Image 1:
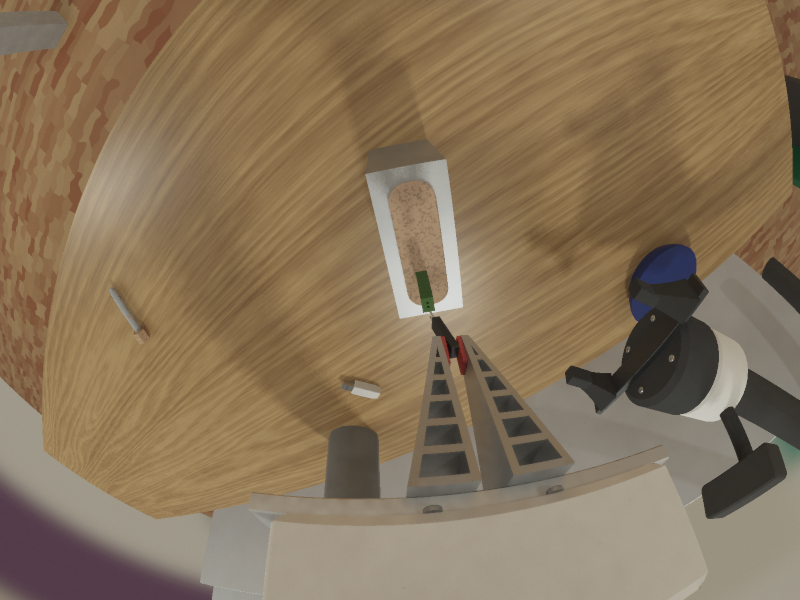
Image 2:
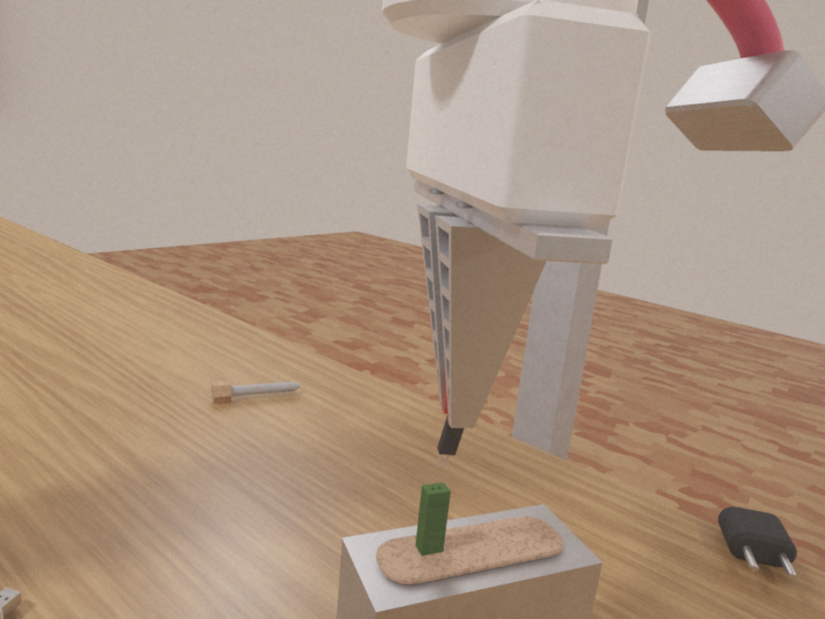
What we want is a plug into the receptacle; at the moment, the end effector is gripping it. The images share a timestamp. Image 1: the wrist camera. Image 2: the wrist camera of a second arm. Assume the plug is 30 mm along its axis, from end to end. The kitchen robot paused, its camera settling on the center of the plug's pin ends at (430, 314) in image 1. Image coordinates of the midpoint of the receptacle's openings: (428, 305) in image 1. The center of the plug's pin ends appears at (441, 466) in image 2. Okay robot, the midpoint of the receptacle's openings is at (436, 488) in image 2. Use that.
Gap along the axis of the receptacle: 9 mm
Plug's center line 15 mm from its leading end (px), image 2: (451, 433)
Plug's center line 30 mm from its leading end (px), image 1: (454, 352)
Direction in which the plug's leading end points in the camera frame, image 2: [-0.23, 0.87, 0.44]

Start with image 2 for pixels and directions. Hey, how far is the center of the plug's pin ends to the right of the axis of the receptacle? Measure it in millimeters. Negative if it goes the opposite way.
1
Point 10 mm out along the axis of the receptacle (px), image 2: (439, 463)
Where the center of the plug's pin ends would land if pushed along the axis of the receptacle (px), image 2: (438, 488)

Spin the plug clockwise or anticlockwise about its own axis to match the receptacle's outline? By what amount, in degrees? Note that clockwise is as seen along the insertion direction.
Can't tell exactly from this view: somewhere between 21 deg clockwise and 16 deg anticlockwise. A closer look or another angle would help.
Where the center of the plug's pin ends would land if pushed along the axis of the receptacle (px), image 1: (427, 303)

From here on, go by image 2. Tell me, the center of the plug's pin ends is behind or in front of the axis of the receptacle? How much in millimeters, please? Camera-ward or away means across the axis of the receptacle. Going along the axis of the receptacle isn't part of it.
0 mm

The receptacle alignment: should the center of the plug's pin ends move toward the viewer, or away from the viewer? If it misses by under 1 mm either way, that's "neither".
neither

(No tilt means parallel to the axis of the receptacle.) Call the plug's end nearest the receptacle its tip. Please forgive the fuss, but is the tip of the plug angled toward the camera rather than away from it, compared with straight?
No

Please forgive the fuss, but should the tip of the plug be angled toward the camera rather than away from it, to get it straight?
Yes

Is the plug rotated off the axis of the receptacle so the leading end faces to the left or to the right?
Left

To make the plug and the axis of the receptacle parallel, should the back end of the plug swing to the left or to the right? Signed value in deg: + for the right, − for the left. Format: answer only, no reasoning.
-9
